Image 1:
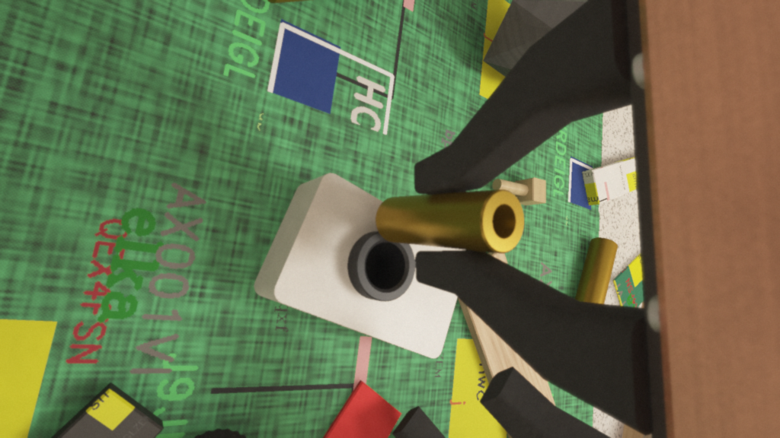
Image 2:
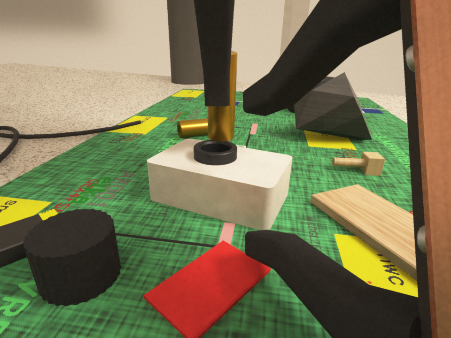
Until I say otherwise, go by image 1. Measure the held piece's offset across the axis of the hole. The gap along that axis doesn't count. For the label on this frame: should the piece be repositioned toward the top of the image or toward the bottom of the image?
Bottom
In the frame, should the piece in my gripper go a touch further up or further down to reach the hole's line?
down
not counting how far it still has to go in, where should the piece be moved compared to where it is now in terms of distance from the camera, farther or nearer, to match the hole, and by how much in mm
nearer, 3.3 mm
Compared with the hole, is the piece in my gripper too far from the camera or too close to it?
It's too far from the camera.
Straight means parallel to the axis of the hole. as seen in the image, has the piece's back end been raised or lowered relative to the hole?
it's been lowered.
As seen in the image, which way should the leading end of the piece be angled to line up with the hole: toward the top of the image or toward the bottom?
bottom
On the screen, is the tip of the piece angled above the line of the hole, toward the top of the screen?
Yes
